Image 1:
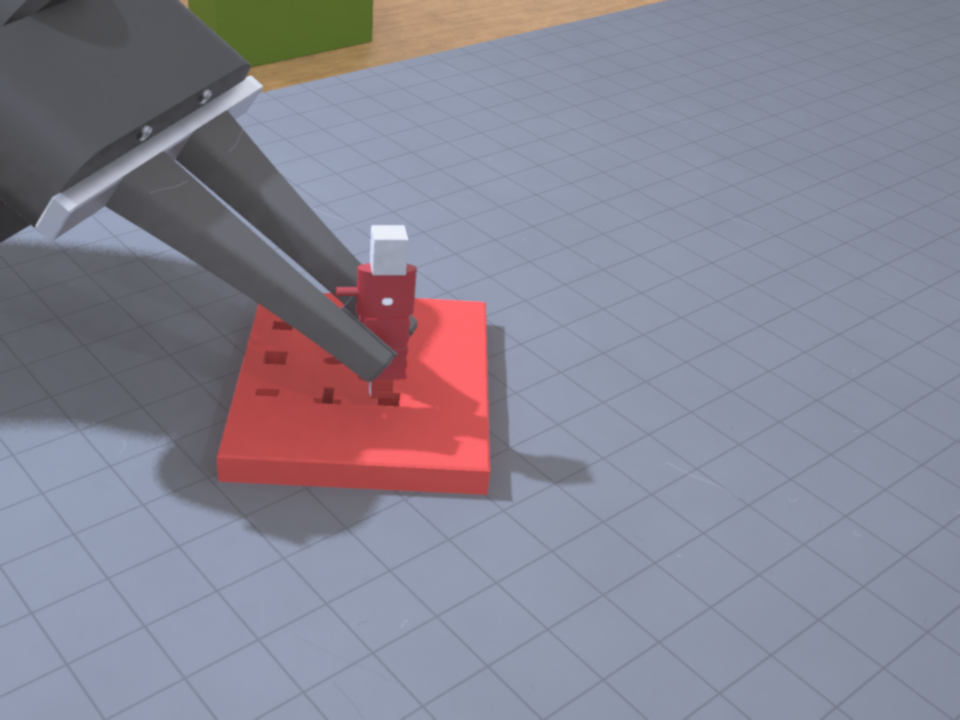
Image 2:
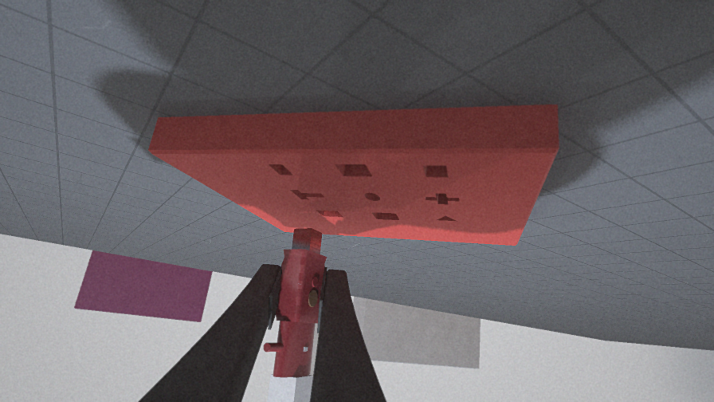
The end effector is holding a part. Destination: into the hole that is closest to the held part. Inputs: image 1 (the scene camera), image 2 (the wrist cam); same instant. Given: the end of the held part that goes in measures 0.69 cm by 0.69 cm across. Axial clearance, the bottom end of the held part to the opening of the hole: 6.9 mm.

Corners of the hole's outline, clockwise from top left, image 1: [377, 391], [400, 392], [399, 406], [376, 405]
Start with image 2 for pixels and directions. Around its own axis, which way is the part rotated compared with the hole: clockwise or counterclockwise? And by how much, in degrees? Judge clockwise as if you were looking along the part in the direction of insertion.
Counterclockwise, 9°
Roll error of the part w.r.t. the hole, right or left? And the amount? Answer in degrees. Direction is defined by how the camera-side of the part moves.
Left, 9°
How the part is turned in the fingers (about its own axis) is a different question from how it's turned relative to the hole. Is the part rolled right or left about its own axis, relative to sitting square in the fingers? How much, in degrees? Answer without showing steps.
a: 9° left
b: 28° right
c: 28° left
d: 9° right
c
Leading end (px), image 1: [380, 392]
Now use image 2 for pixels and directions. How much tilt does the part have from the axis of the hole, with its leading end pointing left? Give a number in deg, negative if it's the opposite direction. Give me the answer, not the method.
3
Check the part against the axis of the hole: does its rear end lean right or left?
Right
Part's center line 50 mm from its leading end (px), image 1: [388, 252]
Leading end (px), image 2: [308, 230]
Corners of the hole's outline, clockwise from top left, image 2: [316, 210], [337, 211], [343, 217], [323, 216]
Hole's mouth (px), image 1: [388, 398]
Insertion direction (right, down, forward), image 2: [0.12, -0.94, 0.31]
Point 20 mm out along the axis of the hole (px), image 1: [390, 348]
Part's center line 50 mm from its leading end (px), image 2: [290, 392]
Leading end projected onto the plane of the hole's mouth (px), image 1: [379, 409]
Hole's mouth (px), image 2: [330, 213]
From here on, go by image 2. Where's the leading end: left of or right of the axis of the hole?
Left
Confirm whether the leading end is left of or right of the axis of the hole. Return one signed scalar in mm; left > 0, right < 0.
6.5
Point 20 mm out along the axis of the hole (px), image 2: [321, 272]
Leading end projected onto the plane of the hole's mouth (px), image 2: [311, 211]
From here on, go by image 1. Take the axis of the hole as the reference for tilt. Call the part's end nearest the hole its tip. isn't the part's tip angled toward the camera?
yes
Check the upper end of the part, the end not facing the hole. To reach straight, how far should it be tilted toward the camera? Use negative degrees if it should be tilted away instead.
2°
